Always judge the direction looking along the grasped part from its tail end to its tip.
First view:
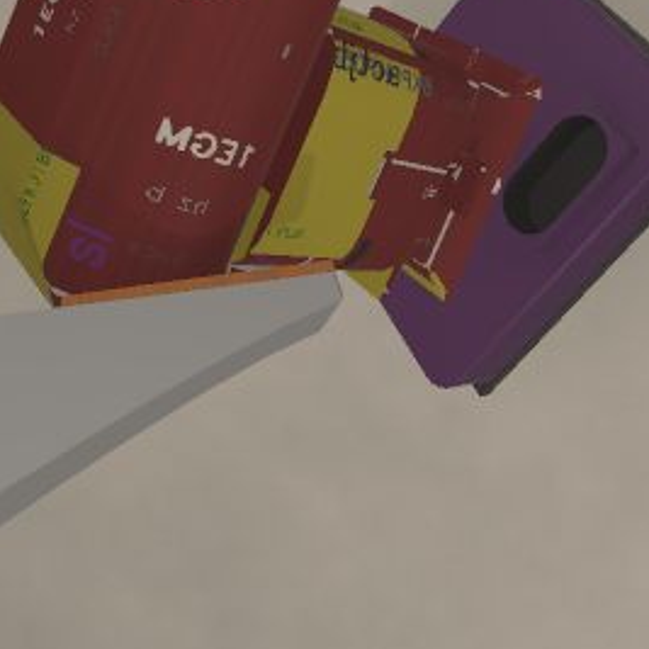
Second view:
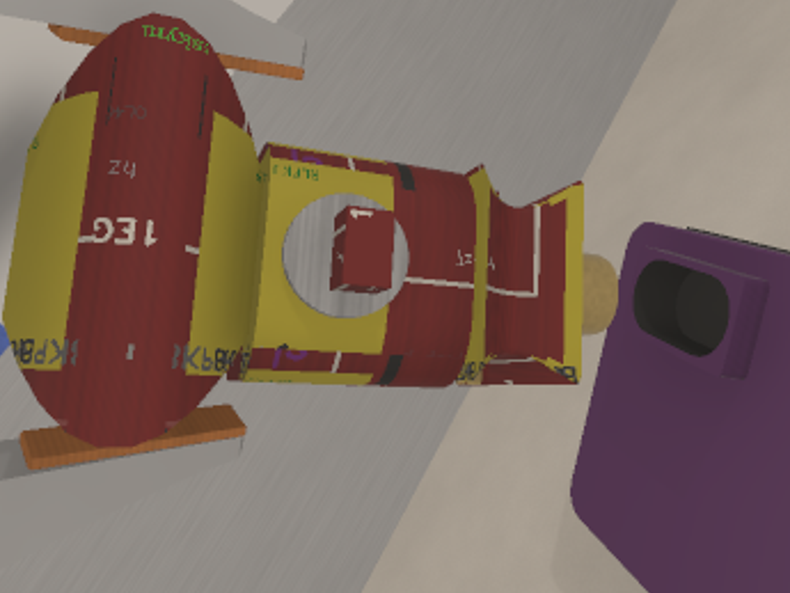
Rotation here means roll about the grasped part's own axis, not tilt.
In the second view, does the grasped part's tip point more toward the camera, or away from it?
Away
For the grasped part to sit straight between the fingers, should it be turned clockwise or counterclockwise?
Clockwise
